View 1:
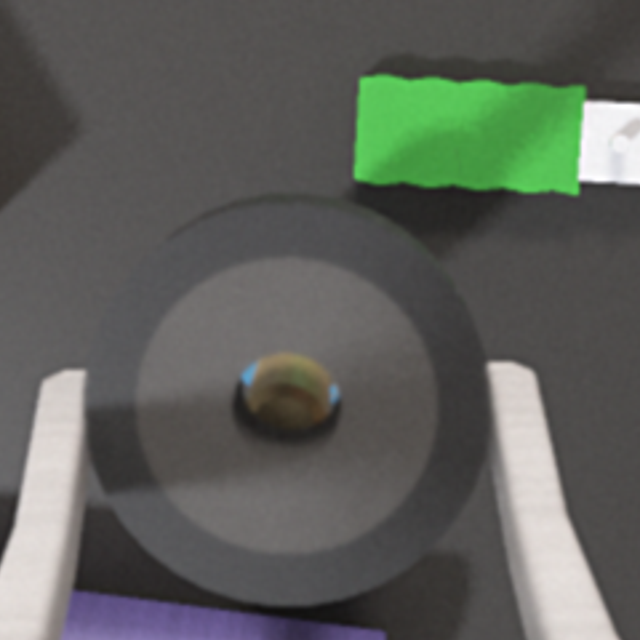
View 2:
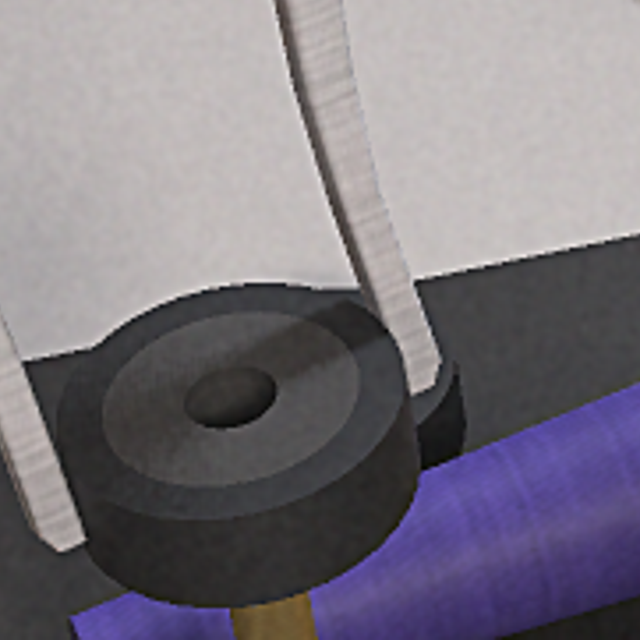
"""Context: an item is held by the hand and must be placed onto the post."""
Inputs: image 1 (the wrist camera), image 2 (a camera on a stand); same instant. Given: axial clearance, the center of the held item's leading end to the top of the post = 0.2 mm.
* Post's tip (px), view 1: (282, 429)
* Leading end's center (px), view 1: (291, 379)
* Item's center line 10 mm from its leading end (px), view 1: (286, 405)
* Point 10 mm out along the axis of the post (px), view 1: (276, 458)
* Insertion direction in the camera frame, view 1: [0.03, -0.12, 0.99]
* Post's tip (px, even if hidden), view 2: (241, 462)
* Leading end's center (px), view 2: (249, 490)
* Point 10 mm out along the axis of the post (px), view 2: (223, 375)
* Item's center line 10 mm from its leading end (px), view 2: (232, 403)
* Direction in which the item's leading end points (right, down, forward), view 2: [0.11, 0.86, 0.50]
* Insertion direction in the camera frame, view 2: [0.11, 0.86, 0.50]
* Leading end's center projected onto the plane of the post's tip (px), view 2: (249, 492)
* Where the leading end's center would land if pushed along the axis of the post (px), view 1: (291, 379)

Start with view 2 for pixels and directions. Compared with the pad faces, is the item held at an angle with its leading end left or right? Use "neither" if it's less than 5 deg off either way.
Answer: neither

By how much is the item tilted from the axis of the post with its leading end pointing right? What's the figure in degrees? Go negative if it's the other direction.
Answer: 0

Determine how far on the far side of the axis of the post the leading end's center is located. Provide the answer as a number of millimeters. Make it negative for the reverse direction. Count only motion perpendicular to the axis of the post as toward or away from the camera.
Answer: -4

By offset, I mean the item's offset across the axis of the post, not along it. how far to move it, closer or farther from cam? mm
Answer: farther, 4 mm
